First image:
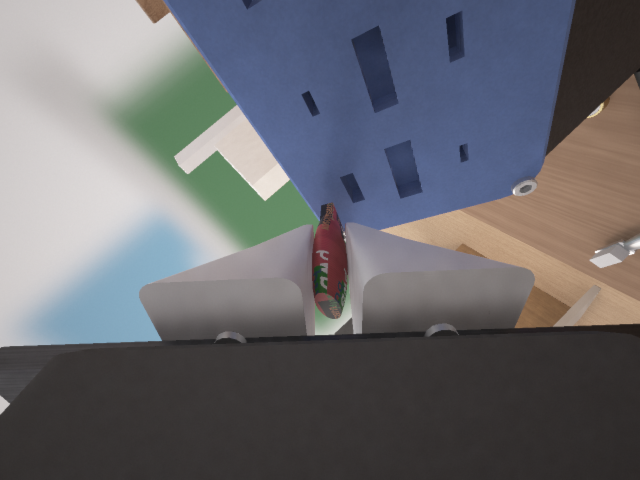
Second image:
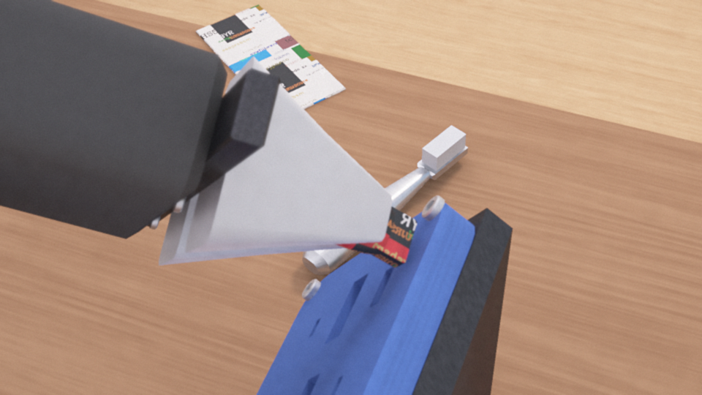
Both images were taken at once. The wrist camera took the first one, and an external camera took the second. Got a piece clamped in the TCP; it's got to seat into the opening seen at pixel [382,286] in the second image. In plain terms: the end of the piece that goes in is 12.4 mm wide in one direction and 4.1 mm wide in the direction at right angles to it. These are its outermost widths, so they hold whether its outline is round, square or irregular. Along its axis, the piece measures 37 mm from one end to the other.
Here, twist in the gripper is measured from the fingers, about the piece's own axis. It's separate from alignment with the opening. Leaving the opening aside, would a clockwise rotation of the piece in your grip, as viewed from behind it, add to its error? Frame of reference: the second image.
No

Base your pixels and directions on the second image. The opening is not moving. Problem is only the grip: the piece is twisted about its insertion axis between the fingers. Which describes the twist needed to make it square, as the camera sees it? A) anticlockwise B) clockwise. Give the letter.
B

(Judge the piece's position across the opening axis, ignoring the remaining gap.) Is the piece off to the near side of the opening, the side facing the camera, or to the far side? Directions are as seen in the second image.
near

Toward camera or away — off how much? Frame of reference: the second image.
4 mm toward the camera.

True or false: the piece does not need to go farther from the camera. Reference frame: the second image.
False

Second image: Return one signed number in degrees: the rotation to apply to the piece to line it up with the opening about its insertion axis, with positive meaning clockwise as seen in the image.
-5

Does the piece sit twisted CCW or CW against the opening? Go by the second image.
It sits twisted 5° CW.

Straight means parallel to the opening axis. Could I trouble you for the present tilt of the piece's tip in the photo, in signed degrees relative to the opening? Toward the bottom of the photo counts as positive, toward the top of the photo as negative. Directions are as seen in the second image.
-8°

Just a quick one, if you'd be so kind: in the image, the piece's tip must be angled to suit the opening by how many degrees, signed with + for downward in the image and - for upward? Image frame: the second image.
+8°

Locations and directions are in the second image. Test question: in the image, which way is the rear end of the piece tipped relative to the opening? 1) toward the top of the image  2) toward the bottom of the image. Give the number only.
2

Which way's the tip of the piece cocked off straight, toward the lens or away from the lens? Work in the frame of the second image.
Away

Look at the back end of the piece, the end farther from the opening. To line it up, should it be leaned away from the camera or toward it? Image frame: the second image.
Away

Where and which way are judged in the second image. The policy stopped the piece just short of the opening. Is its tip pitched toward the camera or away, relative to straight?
Its tip is pitched away from the camera.

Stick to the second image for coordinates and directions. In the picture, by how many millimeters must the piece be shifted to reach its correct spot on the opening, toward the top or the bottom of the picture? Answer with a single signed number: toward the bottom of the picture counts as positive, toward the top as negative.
+12 mm
